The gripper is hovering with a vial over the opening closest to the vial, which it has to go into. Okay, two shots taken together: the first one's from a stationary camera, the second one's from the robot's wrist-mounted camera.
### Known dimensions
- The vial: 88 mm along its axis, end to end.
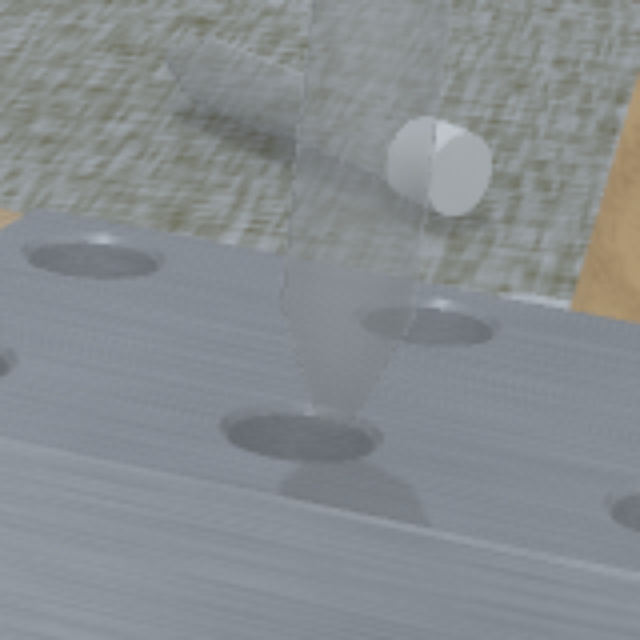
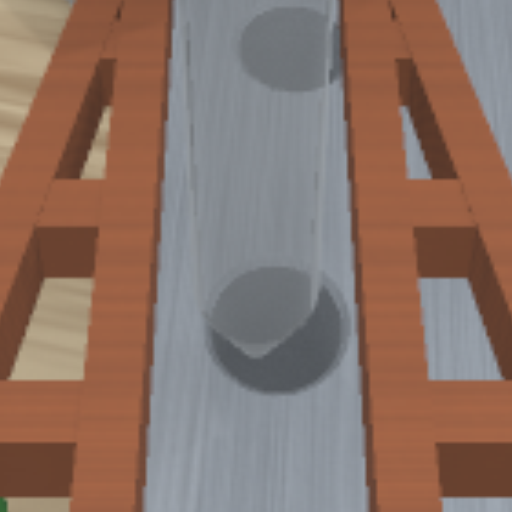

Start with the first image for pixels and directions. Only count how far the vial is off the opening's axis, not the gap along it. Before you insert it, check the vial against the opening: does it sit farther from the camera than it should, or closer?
Closer

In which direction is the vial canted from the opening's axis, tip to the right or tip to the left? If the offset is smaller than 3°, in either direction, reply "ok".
ok

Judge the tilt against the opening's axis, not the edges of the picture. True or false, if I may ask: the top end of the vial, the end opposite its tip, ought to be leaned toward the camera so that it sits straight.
False

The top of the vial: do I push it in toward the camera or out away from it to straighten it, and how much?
Out away from the camera, 2 degrees
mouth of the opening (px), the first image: [301, 432]
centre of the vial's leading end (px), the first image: [333, 423]
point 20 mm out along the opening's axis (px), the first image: [317, 242]
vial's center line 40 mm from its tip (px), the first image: [378, 34]
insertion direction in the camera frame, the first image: [-0.09, 0.92, 0.38]
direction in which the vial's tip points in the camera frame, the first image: [-0.11, 0.91, 0.41]
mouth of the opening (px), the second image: [276, 322]
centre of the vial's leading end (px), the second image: [256, 342]
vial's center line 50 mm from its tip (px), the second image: [256, 40]
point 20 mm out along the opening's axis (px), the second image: [282, 212]
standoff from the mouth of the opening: 2.5 mm
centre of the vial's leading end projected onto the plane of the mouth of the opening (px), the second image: [255, 355]
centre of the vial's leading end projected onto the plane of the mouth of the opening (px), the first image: [331, 446]
